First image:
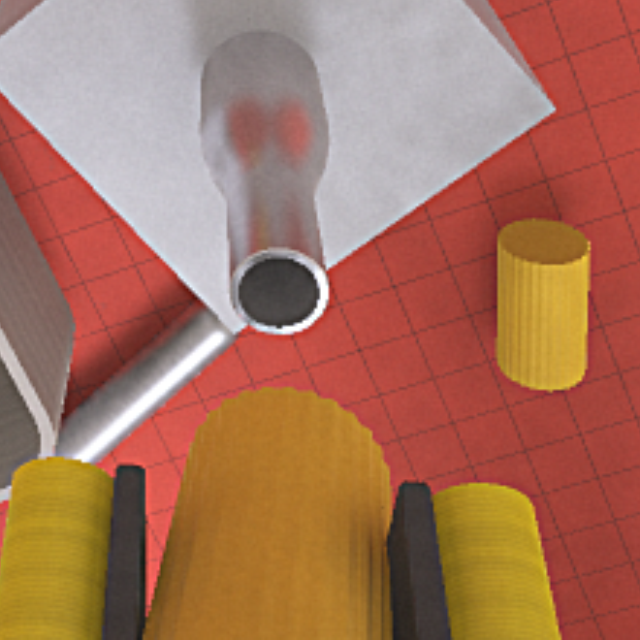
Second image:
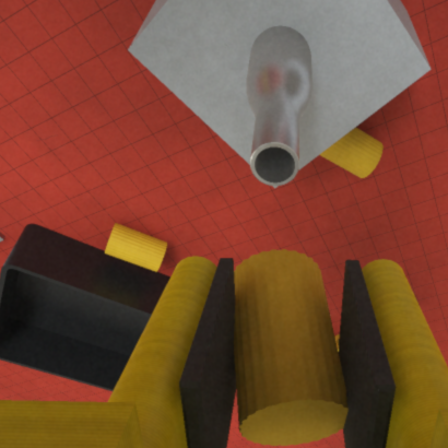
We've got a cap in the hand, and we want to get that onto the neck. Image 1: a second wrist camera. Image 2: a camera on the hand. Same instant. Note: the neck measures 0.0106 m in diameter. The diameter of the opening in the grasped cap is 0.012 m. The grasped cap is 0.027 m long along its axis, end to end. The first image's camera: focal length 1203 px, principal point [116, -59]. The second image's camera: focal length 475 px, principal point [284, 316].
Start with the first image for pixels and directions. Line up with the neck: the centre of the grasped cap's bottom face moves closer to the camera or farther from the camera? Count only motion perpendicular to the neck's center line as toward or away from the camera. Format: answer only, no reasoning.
Farther

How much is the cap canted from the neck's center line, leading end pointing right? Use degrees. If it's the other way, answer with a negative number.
7

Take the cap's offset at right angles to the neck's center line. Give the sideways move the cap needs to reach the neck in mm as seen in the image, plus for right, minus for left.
+0.7 mm

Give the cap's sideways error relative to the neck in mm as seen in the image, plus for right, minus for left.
-0.7 mm

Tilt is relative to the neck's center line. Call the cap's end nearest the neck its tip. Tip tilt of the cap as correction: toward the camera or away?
As correction, the tip should be tilted 5° toward the camera.

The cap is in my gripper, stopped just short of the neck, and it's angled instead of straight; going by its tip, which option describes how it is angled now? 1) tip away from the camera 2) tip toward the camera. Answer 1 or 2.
1
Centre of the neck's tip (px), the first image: [278, 293]
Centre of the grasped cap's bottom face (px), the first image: [287, 477]
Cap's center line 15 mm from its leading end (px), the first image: [271, 616]
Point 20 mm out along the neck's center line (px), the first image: [290, 420]
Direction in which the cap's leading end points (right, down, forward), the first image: [0.21, -0.22, 0.95]
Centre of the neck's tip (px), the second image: [274, 165]
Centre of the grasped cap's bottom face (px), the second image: [275, 281]
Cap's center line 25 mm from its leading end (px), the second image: [293, 412]
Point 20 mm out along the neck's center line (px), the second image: [271, 225]
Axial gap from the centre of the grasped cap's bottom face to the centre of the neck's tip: 31.0 mm
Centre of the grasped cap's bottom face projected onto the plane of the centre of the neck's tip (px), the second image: [280, 179]
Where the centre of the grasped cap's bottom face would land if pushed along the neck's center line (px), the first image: [269, 264]

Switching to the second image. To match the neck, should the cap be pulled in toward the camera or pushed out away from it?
Pulled in

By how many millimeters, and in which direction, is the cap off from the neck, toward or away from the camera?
3.4 mm away from the camera
